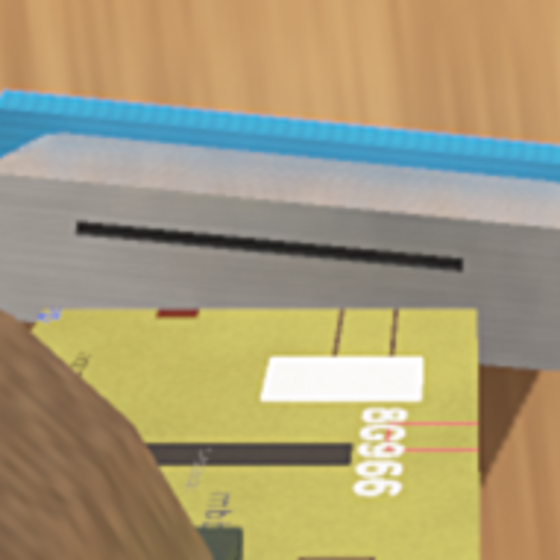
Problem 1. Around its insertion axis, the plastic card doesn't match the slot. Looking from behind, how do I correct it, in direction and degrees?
Clockwise by 6°
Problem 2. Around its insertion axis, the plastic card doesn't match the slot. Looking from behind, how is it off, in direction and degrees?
Counter-clockwise by 6°
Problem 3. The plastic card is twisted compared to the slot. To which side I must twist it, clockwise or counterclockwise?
Clockwise
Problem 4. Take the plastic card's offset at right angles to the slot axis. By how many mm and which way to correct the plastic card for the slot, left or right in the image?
2.0 mm left
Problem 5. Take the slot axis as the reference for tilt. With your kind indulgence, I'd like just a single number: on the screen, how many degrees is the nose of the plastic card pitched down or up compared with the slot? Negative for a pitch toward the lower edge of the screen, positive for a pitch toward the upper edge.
+10°
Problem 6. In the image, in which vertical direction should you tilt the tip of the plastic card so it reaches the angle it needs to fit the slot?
Down
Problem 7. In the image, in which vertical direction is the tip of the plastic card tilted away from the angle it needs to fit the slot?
Up
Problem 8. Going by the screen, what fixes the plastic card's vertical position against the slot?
Bring it higher
